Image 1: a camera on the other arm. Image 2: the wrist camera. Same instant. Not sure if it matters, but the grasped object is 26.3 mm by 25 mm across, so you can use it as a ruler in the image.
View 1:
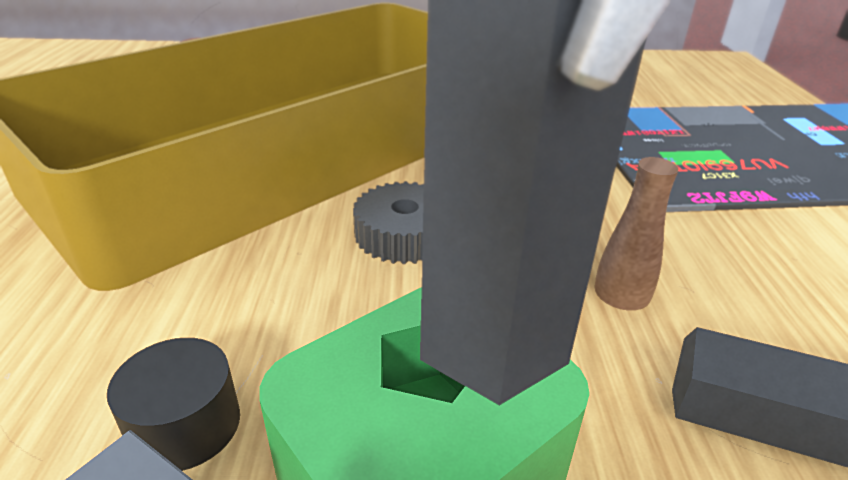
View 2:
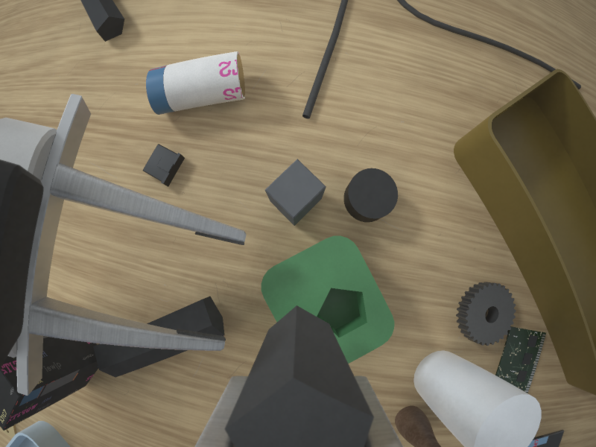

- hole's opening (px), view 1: (428, 358)
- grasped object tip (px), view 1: (492, 344)
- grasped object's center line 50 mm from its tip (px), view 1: (526, 74)
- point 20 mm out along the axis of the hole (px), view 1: (431, 294)
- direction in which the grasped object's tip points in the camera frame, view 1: [-0.02, 0.82, 0.57]
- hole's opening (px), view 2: (343, 311)
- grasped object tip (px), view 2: (299, 336)
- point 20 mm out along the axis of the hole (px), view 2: (349, 318)
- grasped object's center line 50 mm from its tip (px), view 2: (300, 376)
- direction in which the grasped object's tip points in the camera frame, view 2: [0.00, 0.10, 0.99]
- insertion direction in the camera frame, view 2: [0.00, 0.10, 0.99]
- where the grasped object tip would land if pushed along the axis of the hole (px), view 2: (299, 324)
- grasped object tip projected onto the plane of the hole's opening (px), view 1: (481, 433)
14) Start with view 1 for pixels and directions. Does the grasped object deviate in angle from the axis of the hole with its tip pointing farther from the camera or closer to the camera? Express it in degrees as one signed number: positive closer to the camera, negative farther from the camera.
0
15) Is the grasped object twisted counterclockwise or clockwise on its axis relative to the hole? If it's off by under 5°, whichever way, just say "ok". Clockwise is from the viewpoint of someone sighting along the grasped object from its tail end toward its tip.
clockwise
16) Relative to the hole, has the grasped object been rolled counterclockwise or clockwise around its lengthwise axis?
clockwise
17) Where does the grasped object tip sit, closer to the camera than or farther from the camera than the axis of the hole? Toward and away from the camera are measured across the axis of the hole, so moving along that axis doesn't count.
closer
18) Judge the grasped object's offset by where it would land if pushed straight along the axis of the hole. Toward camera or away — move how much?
19 mm away from the camera.
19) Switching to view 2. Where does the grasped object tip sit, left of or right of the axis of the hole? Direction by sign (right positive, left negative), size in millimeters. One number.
-22
